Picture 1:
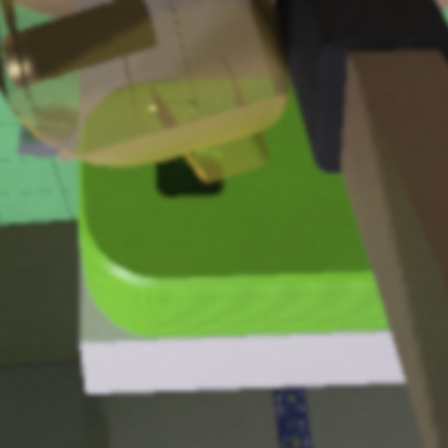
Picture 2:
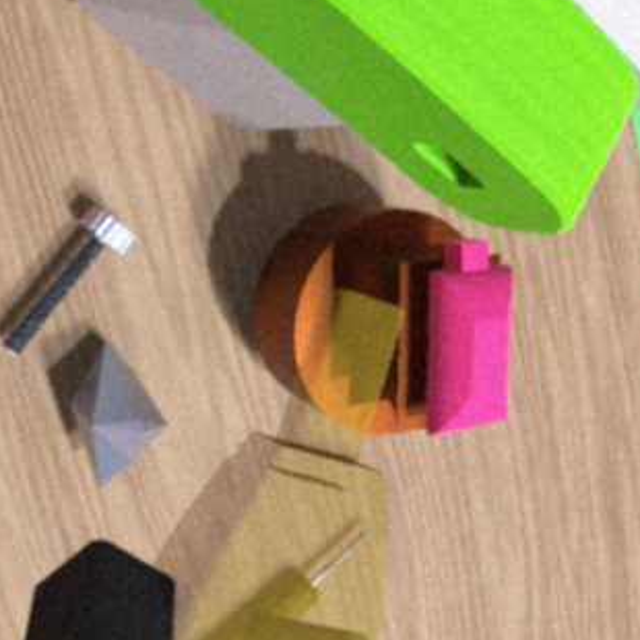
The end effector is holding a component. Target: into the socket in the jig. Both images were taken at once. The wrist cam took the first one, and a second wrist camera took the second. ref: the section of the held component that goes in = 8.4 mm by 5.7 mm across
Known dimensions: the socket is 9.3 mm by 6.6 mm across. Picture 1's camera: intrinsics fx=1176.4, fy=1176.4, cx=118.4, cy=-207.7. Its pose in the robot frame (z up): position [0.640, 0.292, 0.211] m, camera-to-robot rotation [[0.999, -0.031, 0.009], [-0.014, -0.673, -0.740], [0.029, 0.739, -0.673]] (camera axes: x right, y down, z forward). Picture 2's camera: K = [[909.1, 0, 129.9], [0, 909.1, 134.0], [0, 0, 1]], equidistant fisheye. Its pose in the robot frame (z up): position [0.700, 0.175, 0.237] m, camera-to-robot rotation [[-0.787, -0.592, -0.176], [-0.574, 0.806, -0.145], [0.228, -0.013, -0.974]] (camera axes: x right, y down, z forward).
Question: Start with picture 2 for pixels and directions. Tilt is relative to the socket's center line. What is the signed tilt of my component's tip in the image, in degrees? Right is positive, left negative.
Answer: -16°
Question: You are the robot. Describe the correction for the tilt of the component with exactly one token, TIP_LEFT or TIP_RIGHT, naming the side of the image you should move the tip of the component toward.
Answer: TIP_RIGHT
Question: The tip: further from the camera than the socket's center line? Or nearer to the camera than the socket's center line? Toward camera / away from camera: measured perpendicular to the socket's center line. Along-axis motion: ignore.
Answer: nearer
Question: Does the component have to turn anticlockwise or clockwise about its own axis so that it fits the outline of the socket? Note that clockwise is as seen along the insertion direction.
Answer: clockwise
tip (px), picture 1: x=231, y=151
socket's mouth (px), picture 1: x=189, y=173
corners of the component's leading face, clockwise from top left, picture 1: x=193, y=139, x=257, y=120, x=269, y=164, x=204, y=183
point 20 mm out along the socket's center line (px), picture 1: x=194, y=101
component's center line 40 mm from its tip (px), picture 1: x=144, y=14
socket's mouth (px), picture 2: x=448, y=166
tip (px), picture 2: x=364, y=298
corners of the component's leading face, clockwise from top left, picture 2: x=323, y=287, x=341, y=287, x=406, y=309, x=386, y=308
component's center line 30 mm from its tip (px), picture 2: x=278, y=560
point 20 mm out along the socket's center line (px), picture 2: x=362, y=305
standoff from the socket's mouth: 0.0202 m
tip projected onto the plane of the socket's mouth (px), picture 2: x=458, y=147
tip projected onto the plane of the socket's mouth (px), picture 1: x=222, y=220
